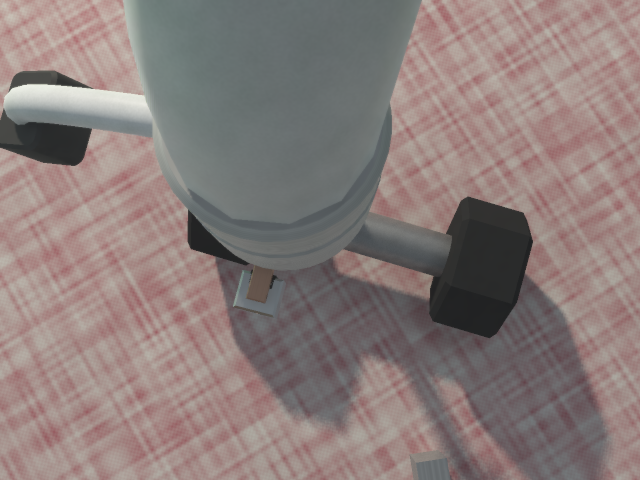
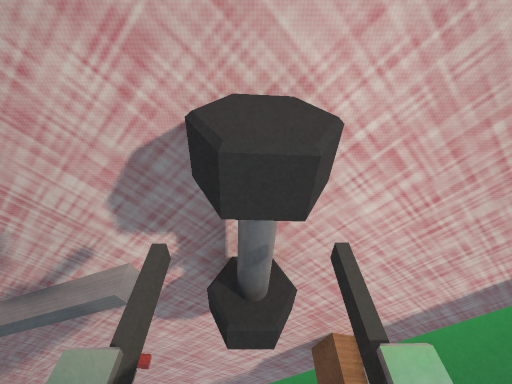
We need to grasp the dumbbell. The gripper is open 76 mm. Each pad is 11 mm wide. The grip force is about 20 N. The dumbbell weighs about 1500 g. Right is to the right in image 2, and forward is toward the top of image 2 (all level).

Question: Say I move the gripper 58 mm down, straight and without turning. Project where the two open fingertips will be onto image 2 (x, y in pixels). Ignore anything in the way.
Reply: [192, 179] and [308, 179]

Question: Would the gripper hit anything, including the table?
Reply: No

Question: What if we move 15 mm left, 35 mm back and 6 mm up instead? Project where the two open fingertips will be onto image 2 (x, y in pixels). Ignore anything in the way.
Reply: [151, 303] and [295, 301]

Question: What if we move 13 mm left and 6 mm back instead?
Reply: [144, 258] and [303, 257]
